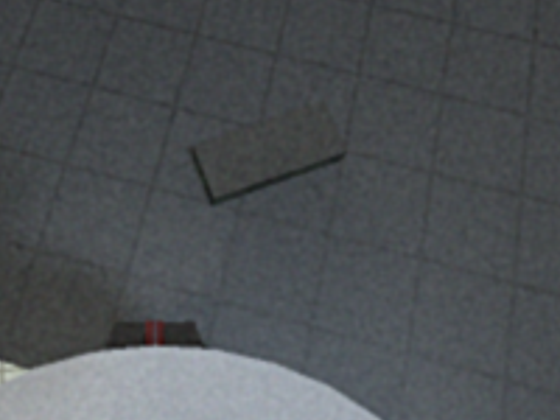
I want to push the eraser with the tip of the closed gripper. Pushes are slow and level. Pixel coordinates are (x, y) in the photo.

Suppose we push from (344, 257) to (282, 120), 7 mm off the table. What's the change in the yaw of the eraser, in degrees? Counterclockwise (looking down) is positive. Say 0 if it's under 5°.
36
